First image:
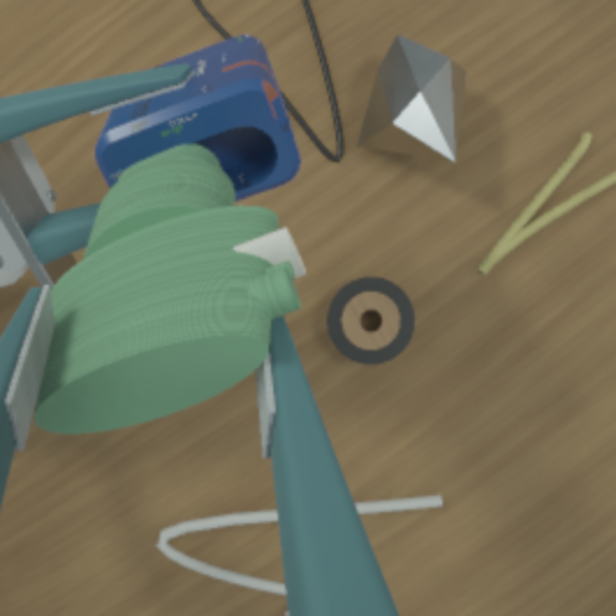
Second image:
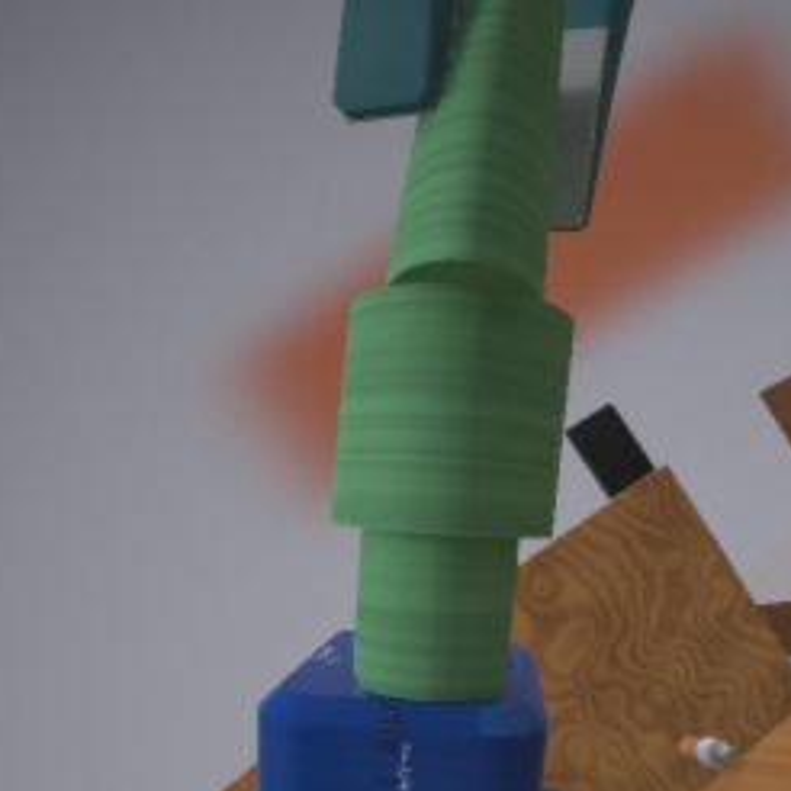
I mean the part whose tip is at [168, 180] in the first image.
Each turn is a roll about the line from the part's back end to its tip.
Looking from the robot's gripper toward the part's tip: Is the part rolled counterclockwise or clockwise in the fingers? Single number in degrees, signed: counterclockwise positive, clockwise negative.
+26

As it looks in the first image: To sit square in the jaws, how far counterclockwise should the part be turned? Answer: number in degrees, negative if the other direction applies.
-26

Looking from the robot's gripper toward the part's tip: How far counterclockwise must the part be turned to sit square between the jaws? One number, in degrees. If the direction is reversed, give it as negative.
-26

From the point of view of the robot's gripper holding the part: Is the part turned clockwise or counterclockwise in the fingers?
counterclockwise
